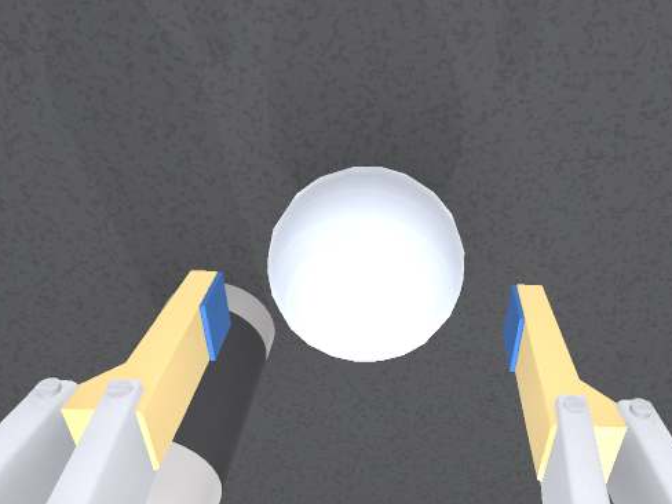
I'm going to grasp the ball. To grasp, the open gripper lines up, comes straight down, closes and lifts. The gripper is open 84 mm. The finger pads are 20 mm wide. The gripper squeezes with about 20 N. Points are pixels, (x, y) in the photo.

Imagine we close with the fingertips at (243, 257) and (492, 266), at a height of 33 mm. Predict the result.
It's held firmly, and lifts cleanly.
